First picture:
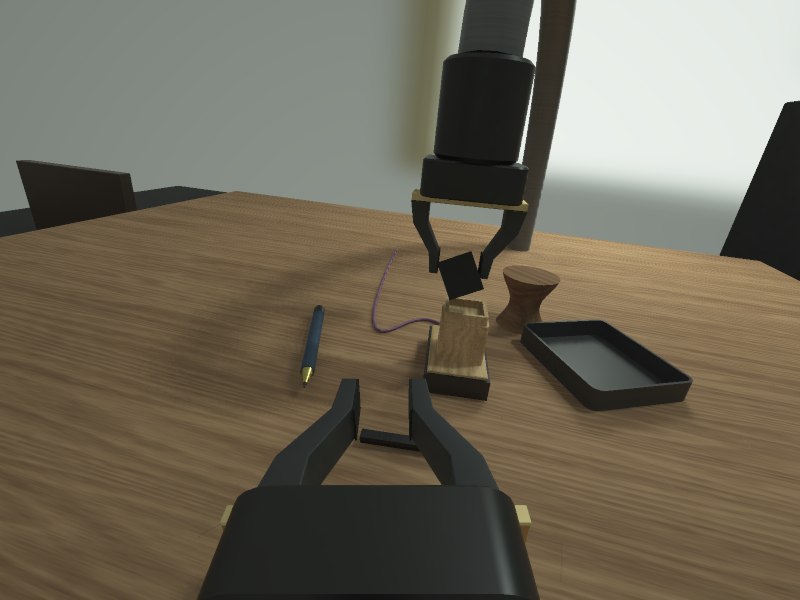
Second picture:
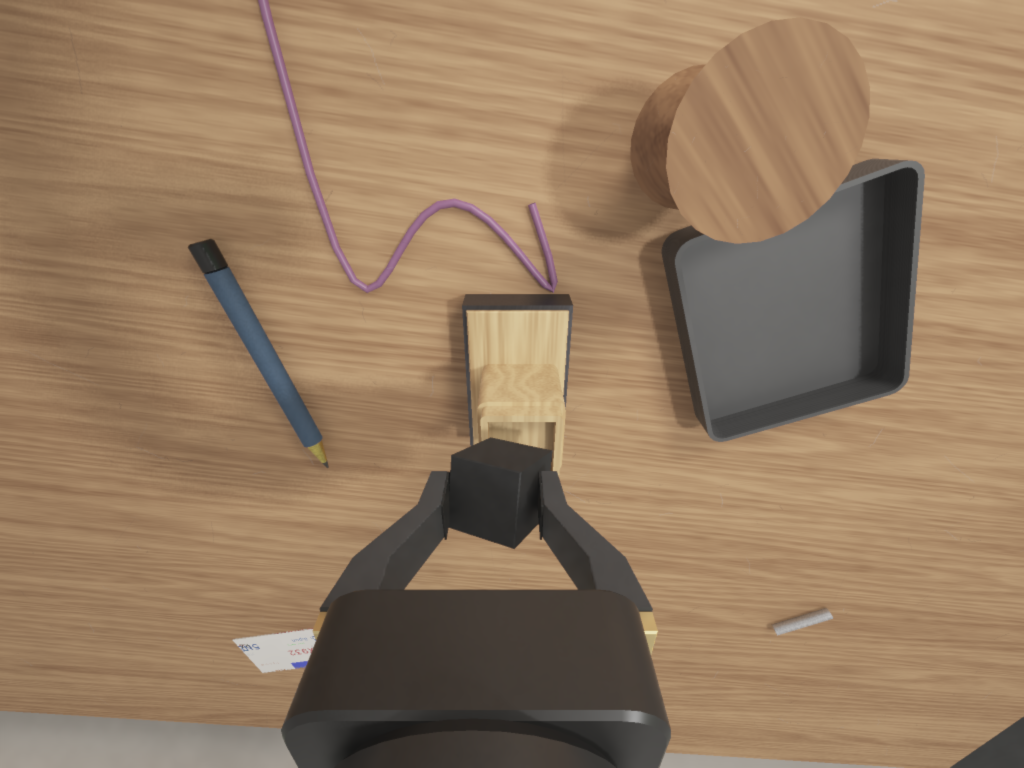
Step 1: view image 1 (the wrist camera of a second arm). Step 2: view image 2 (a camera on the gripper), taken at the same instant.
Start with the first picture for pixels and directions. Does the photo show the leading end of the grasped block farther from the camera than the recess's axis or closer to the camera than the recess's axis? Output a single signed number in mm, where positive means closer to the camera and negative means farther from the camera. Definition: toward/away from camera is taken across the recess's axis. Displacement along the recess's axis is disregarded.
4.5
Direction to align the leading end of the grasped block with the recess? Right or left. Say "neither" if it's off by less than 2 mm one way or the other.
neither
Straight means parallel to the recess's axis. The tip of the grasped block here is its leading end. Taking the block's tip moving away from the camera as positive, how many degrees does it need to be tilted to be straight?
20.6°
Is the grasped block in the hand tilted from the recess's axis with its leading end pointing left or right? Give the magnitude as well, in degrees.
right, 27.2°
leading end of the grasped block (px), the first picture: [466, 294]
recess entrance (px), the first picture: [466, 306]
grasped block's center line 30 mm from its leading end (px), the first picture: [455, 260]
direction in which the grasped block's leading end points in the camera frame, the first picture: [0.31, 0.95, -0.02]
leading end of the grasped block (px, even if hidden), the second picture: [518, 475]
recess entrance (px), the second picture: [521, 449]
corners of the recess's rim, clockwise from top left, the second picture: [487, 421], [555, 421], [552, 474], [489, 474]
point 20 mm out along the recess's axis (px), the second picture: [522, 479]
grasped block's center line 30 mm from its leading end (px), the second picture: [484, 499]
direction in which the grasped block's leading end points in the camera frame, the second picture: [0.43, -0.10, 0.90]
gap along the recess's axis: 12.7 mm
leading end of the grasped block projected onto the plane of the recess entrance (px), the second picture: [517, 456]
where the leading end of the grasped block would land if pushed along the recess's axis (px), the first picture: [464, 308]
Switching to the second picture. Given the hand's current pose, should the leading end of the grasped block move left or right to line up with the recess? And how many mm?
right, 1.7 mm
